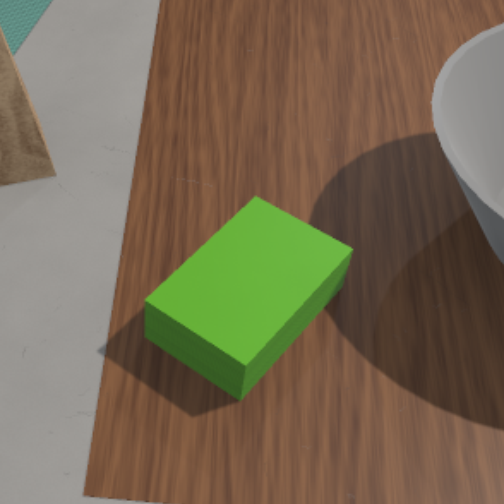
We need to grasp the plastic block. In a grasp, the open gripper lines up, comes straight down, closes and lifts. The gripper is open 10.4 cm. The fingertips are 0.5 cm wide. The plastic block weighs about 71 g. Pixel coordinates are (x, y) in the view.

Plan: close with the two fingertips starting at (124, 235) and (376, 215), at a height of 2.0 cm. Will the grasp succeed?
No.
